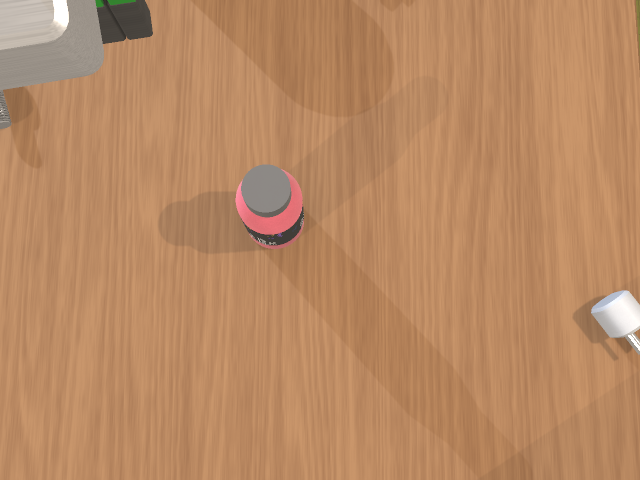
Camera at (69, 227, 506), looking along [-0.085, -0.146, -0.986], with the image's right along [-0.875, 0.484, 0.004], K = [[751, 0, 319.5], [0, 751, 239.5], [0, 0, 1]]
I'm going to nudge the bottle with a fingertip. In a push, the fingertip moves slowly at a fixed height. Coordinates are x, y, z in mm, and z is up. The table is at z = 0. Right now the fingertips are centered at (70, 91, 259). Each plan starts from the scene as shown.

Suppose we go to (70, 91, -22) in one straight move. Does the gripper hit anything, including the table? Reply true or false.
true

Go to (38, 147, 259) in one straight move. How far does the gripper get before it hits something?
All the way
